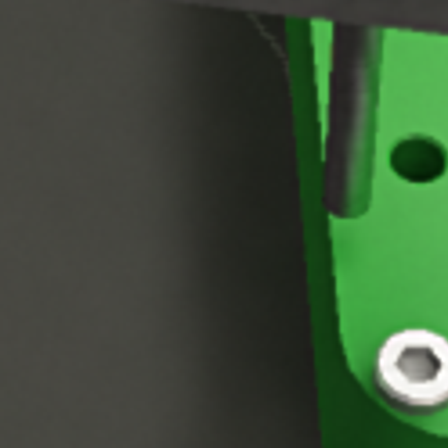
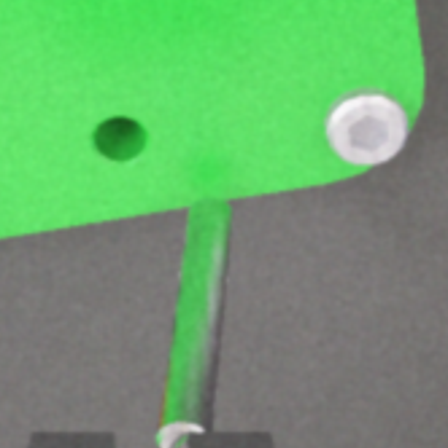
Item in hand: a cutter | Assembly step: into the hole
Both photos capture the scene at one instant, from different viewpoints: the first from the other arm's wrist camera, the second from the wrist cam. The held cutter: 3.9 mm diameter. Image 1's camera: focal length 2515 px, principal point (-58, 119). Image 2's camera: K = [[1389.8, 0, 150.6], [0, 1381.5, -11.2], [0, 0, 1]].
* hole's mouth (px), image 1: (417, 158)
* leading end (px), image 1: (346, 204)
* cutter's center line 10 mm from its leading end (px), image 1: (352, 120)
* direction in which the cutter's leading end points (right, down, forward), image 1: [0.07, 0.68, 0.73]
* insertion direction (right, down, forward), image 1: [0.04, 0.59, 0.81]
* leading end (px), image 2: (211, 212)
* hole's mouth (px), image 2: (120, 141)
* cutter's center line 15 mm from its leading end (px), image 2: (197, 331)
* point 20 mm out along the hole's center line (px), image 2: (114, 281)
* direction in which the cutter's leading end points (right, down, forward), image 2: [0.11, -0.47, 0.88]
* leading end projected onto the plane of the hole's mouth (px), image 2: (210, 192)
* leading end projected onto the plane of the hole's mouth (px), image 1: (342, 225)

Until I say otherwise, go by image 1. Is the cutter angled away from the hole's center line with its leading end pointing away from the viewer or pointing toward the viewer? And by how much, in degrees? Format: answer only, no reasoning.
6 degrees toward

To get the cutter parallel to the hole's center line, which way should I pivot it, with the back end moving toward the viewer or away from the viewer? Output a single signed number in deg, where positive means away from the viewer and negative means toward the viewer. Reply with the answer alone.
-6

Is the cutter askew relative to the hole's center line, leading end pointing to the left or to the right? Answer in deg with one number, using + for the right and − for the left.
4

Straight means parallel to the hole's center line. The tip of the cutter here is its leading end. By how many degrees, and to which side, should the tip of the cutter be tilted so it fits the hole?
4° to the left

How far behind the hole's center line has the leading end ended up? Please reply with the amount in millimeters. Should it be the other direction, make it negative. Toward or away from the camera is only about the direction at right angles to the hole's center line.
-8.0

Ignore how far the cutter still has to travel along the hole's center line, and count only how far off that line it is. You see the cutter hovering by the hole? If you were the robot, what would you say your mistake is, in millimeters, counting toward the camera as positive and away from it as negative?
+8.0 mm

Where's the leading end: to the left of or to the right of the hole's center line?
left

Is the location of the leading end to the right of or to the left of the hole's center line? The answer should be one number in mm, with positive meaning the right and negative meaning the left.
-5.0

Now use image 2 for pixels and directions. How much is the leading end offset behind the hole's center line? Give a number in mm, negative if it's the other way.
5.4

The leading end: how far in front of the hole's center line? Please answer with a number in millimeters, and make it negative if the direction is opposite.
-5.4
